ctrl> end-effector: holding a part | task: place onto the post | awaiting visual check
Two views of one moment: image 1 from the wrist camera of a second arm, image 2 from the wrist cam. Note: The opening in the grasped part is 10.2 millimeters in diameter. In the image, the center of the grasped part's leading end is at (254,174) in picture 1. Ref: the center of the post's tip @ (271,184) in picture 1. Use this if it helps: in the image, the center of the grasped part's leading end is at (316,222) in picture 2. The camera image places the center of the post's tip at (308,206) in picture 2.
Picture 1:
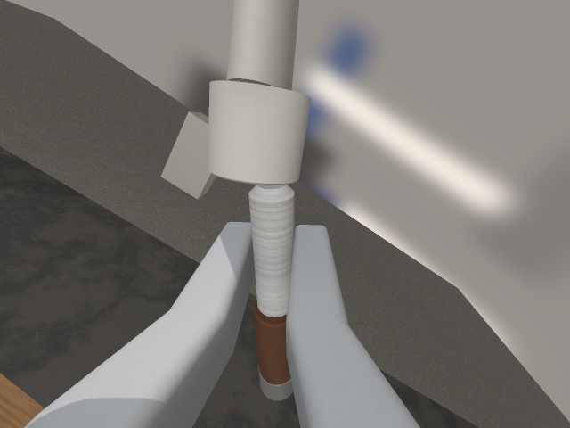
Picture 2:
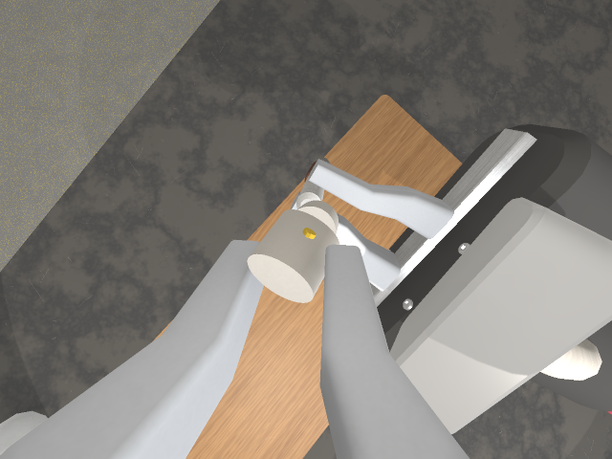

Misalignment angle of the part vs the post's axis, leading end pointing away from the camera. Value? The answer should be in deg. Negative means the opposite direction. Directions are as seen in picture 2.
9

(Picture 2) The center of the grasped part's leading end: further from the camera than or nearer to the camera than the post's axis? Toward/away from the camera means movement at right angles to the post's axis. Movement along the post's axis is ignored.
Further

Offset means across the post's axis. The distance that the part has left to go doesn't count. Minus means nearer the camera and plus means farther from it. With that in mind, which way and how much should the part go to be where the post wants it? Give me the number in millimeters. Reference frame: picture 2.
-3.8 mm

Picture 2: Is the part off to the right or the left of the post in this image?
The right
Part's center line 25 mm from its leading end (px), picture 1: (268,11)
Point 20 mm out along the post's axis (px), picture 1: (267,76)
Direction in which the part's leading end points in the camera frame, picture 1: [-0.13, 0.93, 0.33]
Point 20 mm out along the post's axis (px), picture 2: (300,227)
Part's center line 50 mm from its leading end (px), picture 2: (280,278)
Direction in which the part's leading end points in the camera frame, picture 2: [0.18, -0.25, 0.95]
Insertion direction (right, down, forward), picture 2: [0.12, -0.42, 0.90]
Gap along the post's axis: 4.0 mm
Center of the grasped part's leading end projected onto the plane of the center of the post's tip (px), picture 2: (317,218)
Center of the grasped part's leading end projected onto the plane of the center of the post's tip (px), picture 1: (255,193)
